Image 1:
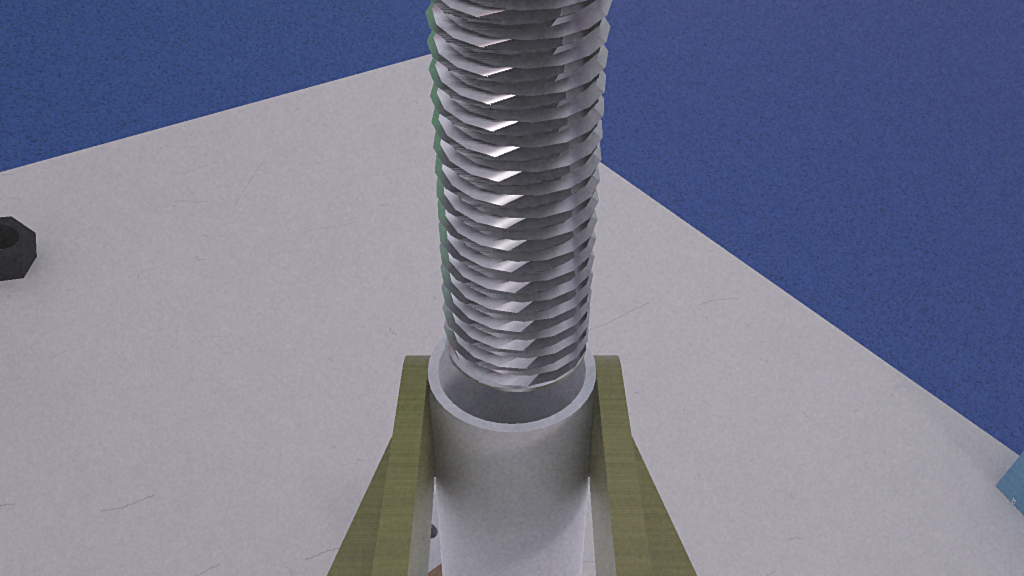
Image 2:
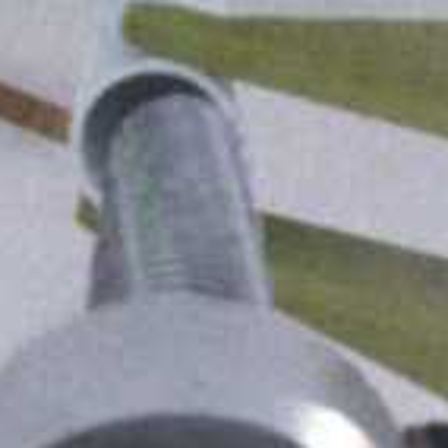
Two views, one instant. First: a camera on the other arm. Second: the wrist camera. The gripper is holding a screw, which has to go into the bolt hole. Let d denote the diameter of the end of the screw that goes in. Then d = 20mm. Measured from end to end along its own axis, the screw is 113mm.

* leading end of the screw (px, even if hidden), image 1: [516, 344]
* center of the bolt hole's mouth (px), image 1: [512, 368]
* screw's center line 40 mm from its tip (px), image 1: [518, 88]
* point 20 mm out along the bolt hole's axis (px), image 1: [512, 261]
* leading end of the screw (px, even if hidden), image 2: [178, 164]
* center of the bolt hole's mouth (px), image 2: [155, 146]
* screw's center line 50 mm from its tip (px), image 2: [178, 300]
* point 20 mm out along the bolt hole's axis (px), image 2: [152, 190]
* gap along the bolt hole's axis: 8 mm
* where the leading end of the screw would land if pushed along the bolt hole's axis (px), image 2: [178, 147]
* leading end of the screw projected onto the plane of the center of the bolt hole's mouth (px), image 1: [516, 384]
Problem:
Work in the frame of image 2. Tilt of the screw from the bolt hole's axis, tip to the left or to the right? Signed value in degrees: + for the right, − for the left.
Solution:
0
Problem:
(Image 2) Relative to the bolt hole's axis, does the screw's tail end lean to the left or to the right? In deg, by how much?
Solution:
0 deg
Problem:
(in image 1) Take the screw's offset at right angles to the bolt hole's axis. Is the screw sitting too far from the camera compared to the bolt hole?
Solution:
No
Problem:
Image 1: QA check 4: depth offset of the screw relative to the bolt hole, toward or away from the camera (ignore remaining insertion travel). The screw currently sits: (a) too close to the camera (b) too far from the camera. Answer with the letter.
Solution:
a
